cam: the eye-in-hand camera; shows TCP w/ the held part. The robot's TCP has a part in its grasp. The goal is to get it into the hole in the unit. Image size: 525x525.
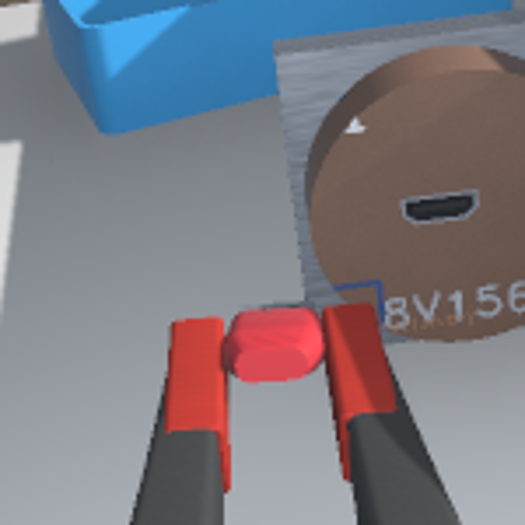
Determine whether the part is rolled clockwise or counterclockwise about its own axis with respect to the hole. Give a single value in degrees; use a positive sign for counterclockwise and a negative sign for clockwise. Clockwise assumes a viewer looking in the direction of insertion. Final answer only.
-3

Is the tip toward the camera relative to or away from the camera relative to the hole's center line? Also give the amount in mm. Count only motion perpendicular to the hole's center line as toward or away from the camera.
Away, 2.8 mm

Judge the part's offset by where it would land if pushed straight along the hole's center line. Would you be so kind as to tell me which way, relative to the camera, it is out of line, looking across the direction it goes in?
Away from the camera

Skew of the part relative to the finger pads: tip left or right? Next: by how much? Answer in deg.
Right, 4°

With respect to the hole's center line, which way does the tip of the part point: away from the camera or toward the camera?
Away

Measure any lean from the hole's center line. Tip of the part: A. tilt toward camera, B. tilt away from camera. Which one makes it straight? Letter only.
A
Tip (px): [278, 314]
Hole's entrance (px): [440, 208]
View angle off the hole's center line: 30°
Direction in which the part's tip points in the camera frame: [0.04, -0.05, 1.00]
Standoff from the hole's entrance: 19.2 mm
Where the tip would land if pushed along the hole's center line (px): [272, 262]
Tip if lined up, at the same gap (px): [461, 256]
